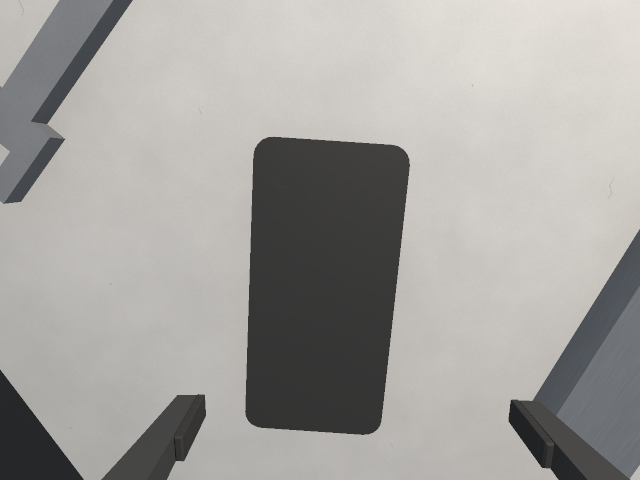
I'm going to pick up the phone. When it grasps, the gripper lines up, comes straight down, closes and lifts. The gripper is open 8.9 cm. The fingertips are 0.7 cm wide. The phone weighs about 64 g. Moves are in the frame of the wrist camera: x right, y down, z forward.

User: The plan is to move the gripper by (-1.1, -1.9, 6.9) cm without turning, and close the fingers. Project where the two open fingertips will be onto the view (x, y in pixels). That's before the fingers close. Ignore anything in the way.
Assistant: (226, 302) and (412, 304)

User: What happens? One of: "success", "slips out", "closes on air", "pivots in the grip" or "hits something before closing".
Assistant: success

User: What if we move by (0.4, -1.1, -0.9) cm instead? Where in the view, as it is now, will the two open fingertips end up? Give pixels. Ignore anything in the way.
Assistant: (211, 378) and (540, 384)

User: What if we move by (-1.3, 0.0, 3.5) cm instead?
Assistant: (199, 364) and (428, 368)

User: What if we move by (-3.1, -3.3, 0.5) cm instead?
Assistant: (110, 291) and (398, 295)
